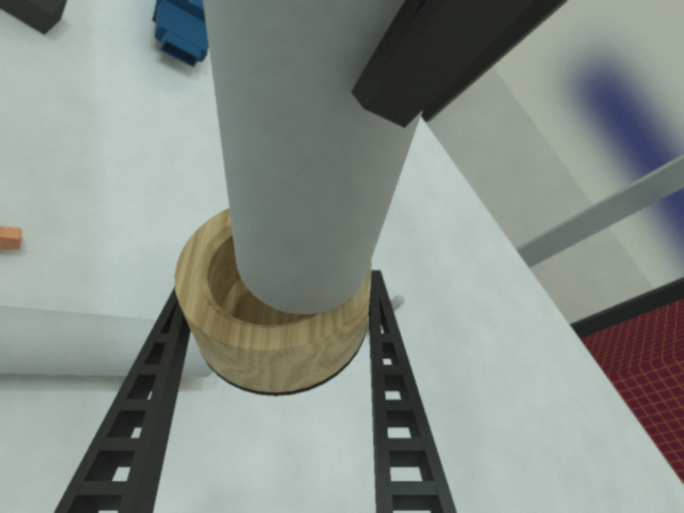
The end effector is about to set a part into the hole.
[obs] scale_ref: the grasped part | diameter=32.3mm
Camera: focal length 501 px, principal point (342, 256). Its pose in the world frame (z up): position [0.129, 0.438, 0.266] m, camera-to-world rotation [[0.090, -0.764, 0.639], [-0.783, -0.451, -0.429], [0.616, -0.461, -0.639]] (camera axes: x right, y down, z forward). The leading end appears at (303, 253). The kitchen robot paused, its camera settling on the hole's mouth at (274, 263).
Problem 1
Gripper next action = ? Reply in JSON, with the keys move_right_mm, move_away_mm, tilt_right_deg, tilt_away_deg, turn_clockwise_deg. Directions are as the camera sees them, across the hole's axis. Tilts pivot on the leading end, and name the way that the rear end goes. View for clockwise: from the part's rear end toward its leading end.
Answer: {"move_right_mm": -7.4, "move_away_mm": 1.8, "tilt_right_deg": -5, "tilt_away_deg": 11, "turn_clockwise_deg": 0}

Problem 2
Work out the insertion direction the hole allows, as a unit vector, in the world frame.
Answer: [0.00, -0.62, -0.79]

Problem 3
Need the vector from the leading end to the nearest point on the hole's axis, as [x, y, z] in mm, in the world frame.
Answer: [-0.2, 6.0, -4.7]

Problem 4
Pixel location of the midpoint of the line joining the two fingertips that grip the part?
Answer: (321, 36)

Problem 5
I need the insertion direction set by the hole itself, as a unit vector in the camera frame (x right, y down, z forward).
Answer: [0.00, 0.64, 0.77]

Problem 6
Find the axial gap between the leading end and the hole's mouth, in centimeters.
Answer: 0.46

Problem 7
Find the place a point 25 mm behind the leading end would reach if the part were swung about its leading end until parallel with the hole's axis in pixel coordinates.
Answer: (296, 174)

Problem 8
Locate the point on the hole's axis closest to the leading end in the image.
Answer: (272, 251)

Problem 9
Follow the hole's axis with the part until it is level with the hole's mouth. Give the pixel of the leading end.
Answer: (304, 265)
